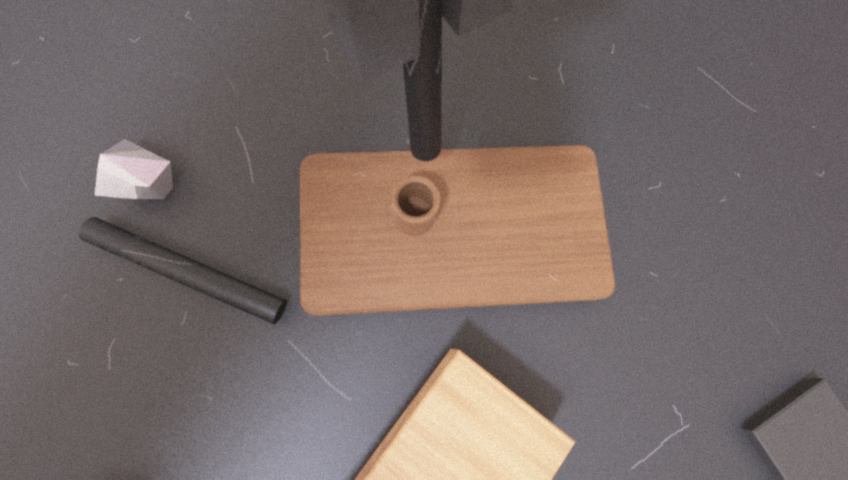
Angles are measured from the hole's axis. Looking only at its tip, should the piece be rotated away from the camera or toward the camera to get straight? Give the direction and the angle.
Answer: Away from the camera, 12°

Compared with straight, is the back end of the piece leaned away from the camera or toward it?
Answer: Away from the camera

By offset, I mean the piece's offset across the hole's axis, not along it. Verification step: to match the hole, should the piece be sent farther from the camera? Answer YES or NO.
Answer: NO

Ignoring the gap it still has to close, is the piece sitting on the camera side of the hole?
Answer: No

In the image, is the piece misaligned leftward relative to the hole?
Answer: No

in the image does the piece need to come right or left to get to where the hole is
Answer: left

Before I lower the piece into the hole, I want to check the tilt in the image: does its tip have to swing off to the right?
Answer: No

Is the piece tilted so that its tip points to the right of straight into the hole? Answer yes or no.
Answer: yes
